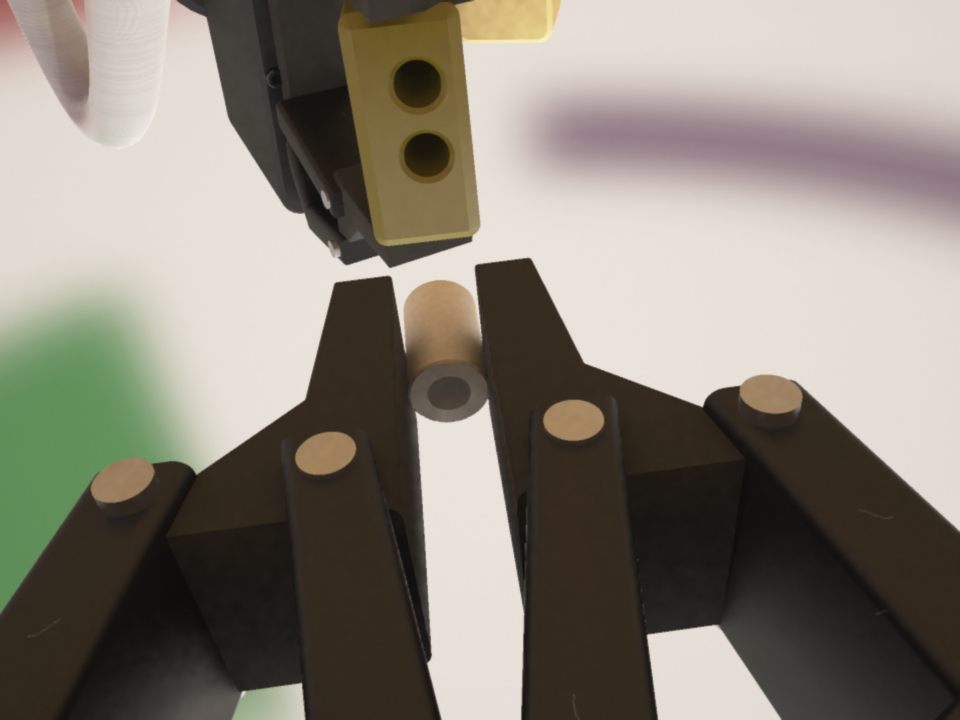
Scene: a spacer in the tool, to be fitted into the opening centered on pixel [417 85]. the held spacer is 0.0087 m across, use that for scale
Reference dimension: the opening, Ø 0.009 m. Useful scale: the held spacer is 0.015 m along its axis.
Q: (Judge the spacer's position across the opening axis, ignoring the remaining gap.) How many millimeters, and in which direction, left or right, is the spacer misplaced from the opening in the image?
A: 1.3 mm, right
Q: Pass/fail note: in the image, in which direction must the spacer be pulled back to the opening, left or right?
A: Left
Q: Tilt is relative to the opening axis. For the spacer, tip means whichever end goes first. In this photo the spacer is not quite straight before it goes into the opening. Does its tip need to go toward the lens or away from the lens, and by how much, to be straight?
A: Away from the lens, 4°
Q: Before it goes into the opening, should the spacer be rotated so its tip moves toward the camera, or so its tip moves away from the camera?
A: It should be rotated so its tip moves away from the camera.
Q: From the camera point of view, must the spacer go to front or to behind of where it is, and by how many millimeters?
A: To front, 5.7 mm
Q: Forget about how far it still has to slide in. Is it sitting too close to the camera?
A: No
